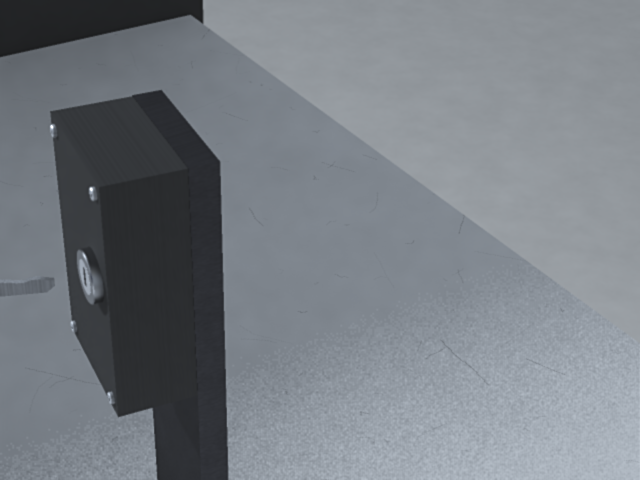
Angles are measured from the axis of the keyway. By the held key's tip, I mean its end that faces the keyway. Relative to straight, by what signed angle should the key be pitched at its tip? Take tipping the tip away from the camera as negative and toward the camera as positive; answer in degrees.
-11°
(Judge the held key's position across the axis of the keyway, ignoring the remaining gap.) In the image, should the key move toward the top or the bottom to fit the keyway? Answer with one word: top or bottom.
bottom
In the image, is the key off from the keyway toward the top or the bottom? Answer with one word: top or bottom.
top
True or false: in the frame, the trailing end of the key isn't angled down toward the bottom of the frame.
True
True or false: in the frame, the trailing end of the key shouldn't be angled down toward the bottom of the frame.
False
